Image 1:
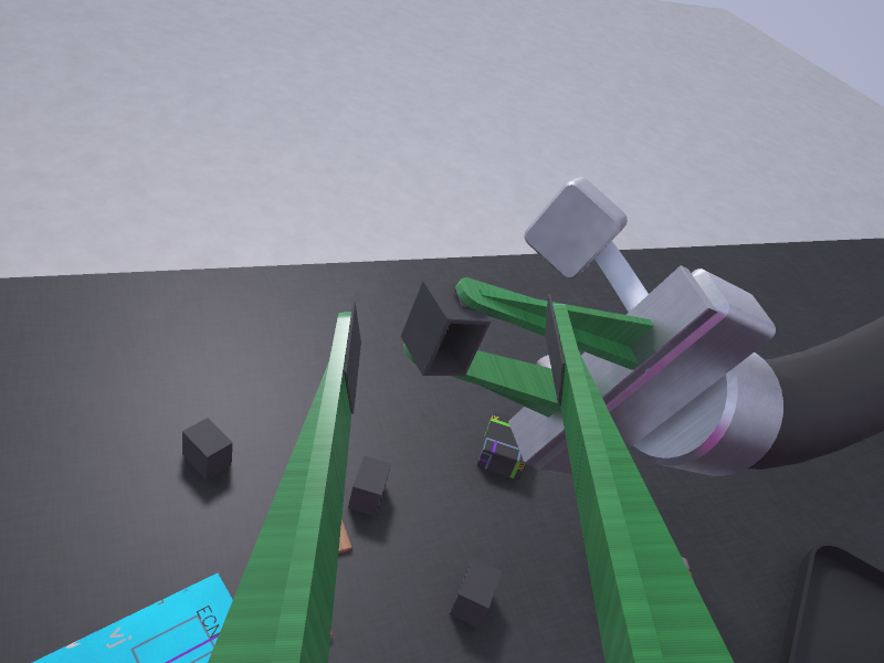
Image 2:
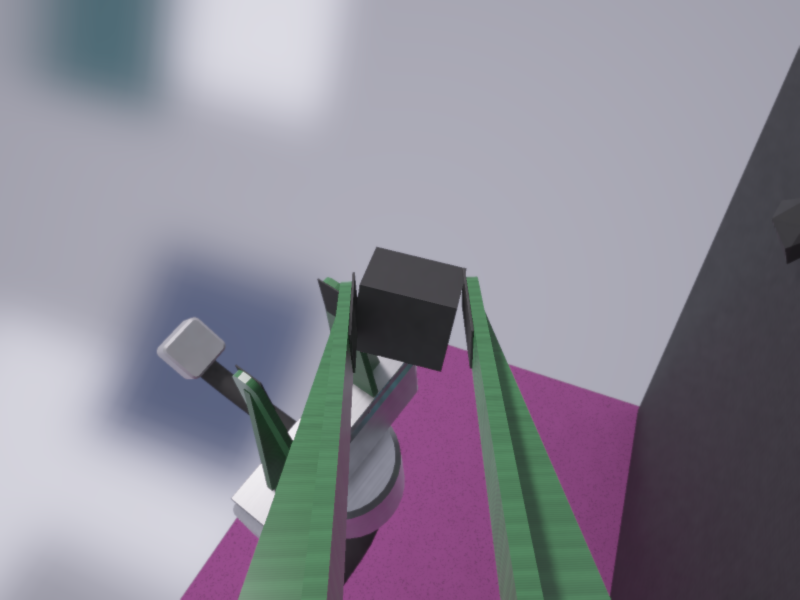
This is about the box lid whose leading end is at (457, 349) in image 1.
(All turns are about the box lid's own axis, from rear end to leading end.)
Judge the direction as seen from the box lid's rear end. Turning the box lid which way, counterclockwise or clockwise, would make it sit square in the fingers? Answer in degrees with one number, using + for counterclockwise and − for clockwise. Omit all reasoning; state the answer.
13
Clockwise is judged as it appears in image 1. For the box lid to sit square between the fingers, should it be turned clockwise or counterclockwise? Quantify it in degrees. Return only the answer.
clockwise, 13°
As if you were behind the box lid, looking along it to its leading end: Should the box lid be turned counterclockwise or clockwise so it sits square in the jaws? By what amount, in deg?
counterclockwise, 13°
